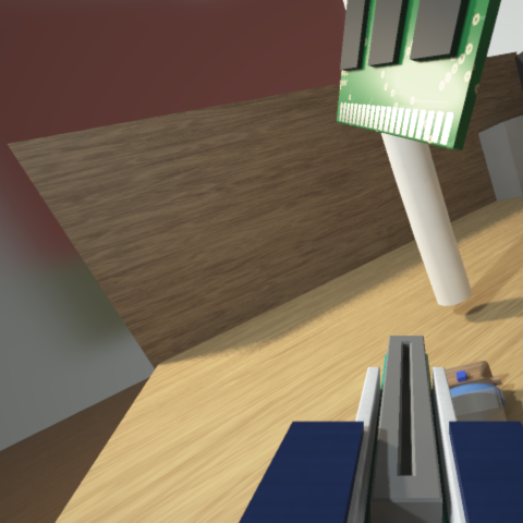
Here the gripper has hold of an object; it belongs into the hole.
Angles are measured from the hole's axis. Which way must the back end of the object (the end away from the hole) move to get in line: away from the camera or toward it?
Away from the camera
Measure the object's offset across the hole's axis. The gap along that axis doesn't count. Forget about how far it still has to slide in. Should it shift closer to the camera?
No
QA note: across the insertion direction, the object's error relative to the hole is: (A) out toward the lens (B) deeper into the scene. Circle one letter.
A
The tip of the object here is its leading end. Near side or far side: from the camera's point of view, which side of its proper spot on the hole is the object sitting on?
Near side
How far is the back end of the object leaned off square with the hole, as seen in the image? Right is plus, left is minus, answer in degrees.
11°
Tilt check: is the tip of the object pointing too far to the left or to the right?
left
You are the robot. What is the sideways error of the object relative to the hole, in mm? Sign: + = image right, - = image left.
-4.6 mm
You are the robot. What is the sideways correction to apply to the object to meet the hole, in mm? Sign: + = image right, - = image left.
+4.6 mm
